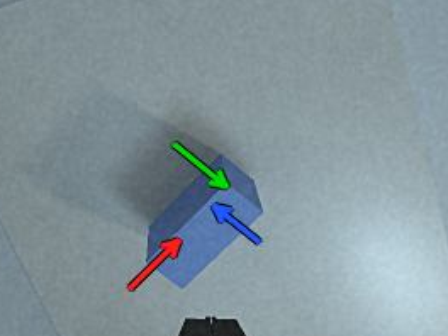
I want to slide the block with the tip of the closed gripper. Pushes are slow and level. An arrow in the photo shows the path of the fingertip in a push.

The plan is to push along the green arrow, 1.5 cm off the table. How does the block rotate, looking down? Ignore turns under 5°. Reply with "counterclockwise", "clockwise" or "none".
clockwise
